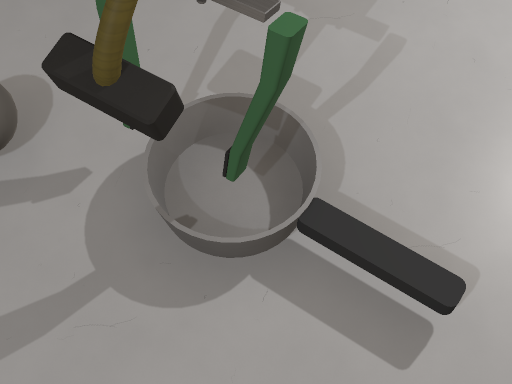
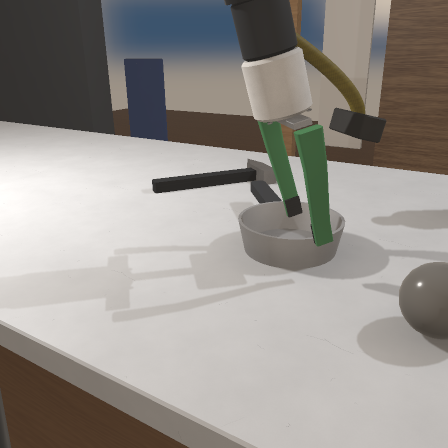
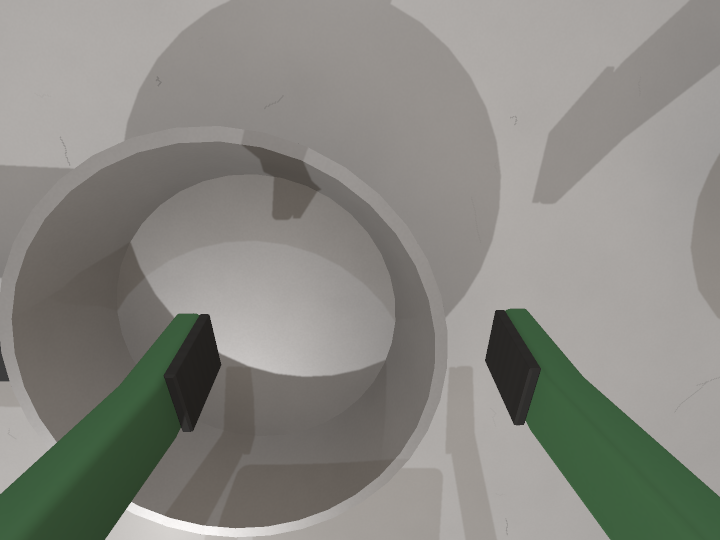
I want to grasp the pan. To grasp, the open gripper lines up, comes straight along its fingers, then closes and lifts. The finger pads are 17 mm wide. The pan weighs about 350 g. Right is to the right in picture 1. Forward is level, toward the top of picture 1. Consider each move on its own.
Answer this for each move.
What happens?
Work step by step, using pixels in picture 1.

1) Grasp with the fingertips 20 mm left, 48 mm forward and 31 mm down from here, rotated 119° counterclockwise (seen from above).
Open fingertips: (159, 157) and (170, 81)
Their height above the table: 9 mm
Way in: a finger hits the pan at (147, 144).
Answer: A finger hits the pan on the way in.

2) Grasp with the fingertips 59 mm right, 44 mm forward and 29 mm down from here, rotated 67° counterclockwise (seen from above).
Open fingertips: (229, 143) and (306, 98)
Their height above the table: 10 mm
Way in: clear.
The fingers overlap it by 30 mm from their tips.
Width at the pads: 16 mm
Once gripped, the pads press on it about 25° from head-on.
Weight: about 350 g
Center of mass: (244, 187)
That's more twist than the pads can resist.
Answer: It swings in the fingers, since they grip too far from its center of mass.
